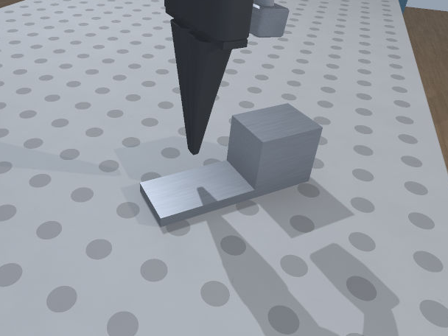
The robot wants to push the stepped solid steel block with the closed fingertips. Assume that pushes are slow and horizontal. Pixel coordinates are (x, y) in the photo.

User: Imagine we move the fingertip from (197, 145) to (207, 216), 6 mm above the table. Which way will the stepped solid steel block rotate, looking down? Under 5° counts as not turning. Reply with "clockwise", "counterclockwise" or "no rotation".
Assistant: counterclockwise
